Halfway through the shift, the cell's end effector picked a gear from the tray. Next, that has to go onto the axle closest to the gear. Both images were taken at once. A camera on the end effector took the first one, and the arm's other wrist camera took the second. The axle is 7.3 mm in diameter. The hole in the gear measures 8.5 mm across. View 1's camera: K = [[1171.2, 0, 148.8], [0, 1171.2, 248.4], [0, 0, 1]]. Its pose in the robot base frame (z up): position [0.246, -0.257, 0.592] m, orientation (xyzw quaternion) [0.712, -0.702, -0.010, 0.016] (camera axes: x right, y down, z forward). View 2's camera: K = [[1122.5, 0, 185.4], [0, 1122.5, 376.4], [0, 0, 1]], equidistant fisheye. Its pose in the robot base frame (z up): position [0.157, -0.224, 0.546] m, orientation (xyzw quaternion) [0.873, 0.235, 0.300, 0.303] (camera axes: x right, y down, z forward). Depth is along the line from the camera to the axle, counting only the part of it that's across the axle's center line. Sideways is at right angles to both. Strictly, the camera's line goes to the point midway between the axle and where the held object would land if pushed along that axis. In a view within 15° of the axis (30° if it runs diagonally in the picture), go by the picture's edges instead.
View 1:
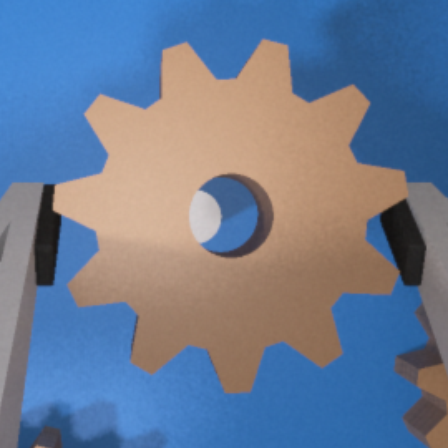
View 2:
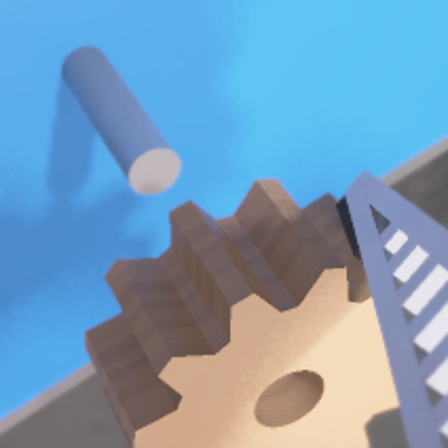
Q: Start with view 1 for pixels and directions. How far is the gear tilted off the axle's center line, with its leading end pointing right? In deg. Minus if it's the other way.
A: 0
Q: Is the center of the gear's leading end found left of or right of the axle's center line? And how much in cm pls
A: 0.18 cm right
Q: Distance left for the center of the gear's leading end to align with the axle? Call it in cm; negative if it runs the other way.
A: 0.18
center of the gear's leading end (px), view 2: (229, 306)
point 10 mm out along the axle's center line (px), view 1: (197, 217)
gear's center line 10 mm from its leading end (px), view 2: (266, 363)
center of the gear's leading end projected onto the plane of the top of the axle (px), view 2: (149, 183)
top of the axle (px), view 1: (194, 217)
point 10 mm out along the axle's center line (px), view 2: (183, 215)
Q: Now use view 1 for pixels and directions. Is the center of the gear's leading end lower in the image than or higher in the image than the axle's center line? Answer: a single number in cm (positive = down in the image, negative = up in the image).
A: -0.05
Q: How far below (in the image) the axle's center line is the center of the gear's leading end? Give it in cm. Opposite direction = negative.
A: -0.05
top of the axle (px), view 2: (154, 171)
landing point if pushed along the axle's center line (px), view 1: (207, 213)
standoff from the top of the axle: 2.59 cm
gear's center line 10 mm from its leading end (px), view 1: (227, 215)
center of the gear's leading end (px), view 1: (220, 214)
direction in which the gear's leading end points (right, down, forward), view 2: [-0.38, -0.67, 0.64]
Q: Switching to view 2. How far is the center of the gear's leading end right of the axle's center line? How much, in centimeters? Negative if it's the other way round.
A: -0.14
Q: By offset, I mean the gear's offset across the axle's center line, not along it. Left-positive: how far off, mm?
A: 1.4 mm
